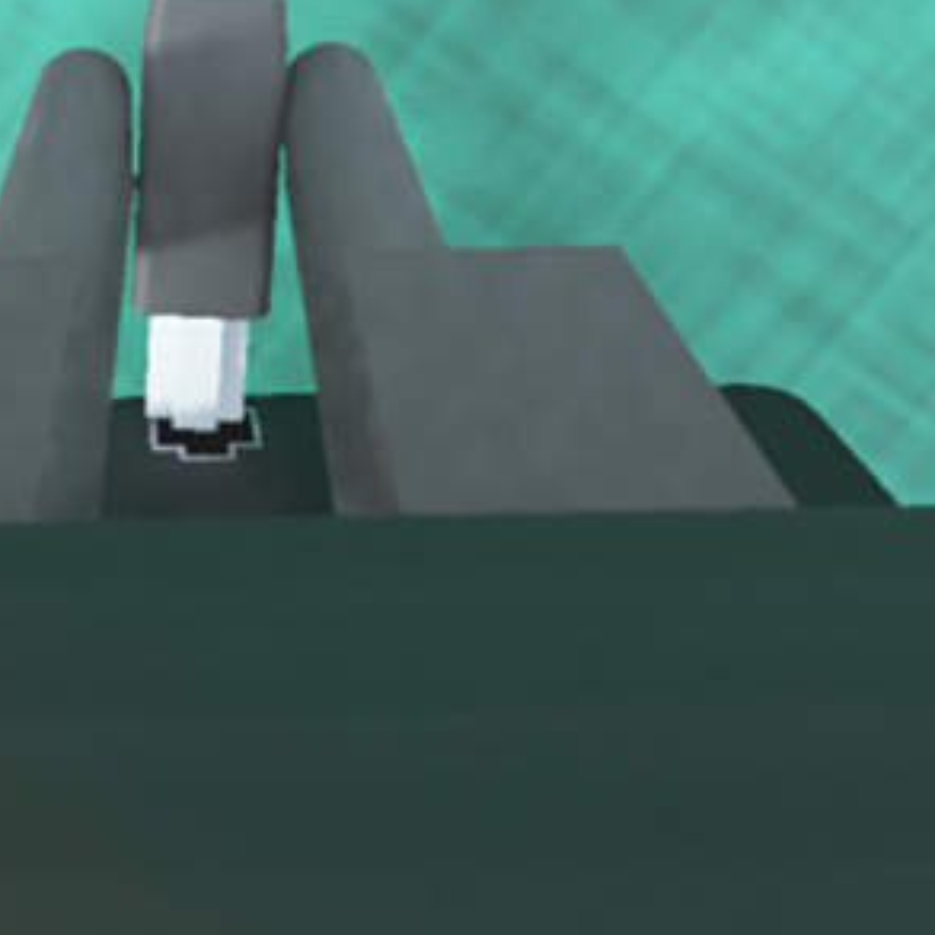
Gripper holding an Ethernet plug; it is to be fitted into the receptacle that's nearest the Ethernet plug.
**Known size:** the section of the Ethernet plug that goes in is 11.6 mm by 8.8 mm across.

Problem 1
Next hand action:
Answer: Swing the Ethernet plug's rear end 2° left, pivoting on its tip. Turn it 3° counterclockwise, as seen from its rear end. Move the Ethernet plug 1.3 mm right and 4.6 mm to the near side. Then slide it straight in.
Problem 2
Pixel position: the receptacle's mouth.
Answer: (204, 429)
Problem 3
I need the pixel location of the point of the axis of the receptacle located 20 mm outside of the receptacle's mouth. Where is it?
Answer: (206, 278)
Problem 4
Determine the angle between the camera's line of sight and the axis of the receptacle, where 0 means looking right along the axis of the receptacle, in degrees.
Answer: 57
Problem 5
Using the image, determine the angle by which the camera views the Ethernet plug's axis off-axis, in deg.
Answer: 58
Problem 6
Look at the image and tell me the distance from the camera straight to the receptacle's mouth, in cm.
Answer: 17.6 cm
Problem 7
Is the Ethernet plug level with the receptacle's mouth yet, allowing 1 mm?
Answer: Yes
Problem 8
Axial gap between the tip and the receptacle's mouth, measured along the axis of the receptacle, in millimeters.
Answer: 0.4 mm
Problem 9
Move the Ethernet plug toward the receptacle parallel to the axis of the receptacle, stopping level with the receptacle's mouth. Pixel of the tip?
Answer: (194, 407)
